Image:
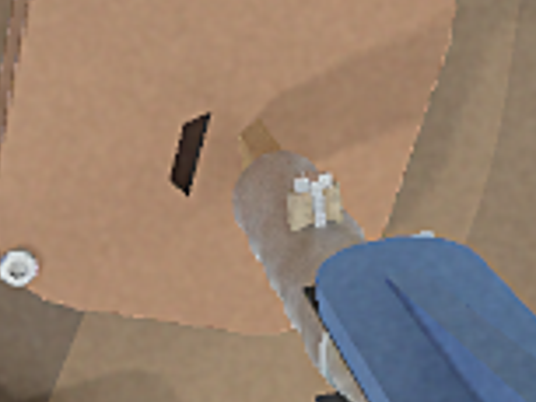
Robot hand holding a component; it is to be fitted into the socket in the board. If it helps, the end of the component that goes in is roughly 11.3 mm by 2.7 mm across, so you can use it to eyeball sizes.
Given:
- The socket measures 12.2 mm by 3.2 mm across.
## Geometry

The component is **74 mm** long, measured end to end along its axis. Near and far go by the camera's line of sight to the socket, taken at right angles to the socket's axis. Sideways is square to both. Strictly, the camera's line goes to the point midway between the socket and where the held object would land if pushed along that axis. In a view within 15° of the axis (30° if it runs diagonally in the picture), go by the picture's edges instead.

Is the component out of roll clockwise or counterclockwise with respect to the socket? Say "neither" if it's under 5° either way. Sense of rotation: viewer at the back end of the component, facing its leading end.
Counterclockwise
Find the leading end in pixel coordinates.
(245, 147)
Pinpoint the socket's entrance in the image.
(188, 153)
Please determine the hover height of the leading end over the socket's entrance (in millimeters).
0.5
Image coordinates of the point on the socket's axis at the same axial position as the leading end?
(188, 154)
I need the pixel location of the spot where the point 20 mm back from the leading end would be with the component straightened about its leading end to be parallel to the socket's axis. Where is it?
(281, 204)
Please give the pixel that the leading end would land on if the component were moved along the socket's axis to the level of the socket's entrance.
(244, 146)
